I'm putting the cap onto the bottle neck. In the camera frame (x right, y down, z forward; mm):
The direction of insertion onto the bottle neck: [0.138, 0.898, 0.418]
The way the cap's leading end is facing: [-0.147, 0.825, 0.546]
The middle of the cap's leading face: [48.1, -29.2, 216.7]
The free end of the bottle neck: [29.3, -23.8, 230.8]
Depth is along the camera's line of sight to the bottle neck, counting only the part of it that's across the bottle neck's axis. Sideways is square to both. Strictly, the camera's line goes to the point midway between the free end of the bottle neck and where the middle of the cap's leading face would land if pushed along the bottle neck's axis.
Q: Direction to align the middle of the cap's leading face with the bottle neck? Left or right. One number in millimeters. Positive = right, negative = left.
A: -21

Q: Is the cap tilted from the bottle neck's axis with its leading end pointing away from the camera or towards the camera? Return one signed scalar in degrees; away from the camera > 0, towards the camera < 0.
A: 6

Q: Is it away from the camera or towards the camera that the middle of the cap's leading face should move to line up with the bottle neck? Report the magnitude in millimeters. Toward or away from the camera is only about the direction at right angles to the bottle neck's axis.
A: Away, 8 mm

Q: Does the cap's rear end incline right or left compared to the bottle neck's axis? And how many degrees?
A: Right, 17°
